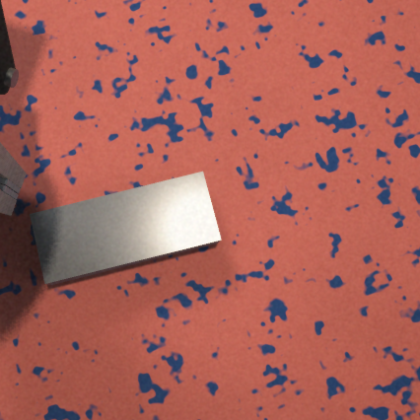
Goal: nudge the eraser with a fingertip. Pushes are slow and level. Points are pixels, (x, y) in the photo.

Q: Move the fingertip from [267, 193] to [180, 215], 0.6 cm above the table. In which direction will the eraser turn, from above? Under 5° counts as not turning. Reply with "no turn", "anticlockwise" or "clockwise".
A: no turn
